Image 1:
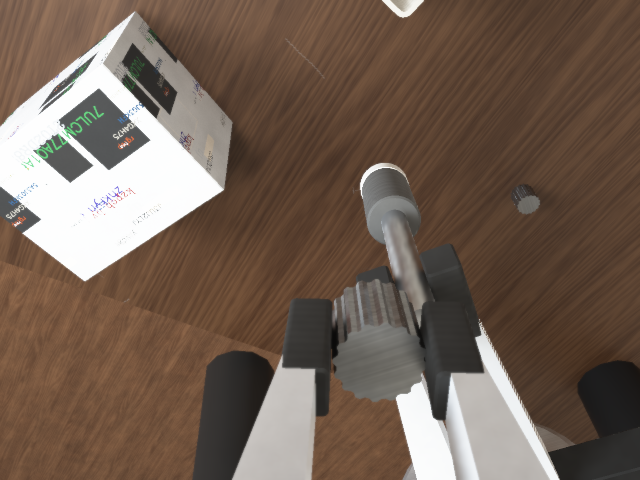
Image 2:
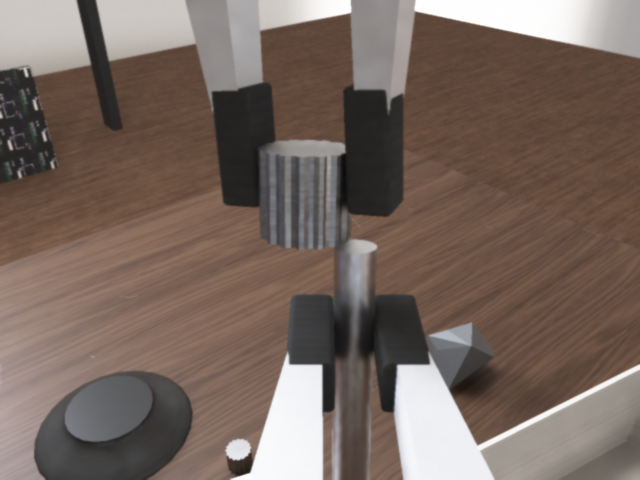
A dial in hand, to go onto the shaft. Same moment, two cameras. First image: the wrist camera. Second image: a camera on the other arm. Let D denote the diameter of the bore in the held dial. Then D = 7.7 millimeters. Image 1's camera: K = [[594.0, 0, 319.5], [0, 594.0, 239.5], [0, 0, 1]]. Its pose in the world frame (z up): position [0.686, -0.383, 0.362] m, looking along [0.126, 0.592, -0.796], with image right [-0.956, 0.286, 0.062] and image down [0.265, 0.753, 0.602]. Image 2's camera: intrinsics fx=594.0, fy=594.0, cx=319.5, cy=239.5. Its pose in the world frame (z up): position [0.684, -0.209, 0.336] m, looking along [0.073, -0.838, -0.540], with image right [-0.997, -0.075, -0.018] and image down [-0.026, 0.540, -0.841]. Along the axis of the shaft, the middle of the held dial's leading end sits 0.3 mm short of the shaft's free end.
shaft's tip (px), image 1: (423, 324)
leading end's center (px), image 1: (372, 316)
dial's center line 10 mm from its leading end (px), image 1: (376, 345)
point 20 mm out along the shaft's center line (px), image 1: (440, 387)
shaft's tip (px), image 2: (355, 246)
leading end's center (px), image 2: (305, 234)
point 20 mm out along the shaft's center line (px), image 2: (358, 128)
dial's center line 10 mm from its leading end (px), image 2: (306, 180)
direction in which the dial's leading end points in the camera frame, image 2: [-0.02, 0.94, 0.33]
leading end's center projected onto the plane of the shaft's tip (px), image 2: (305, 236)
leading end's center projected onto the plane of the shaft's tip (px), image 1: (371, 315)

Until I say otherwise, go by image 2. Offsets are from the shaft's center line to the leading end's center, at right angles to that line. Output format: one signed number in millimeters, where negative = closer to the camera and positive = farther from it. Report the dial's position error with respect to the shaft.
5.5

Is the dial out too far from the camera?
Yes

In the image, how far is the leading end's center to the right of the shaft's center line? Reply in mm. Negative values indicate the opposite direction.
-8.8

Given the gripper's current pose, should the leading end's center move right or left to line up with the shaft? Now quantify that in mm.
8.8 mm right

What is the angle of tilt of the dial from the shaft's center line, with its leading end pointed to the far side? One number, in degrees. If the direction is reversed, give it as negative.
1
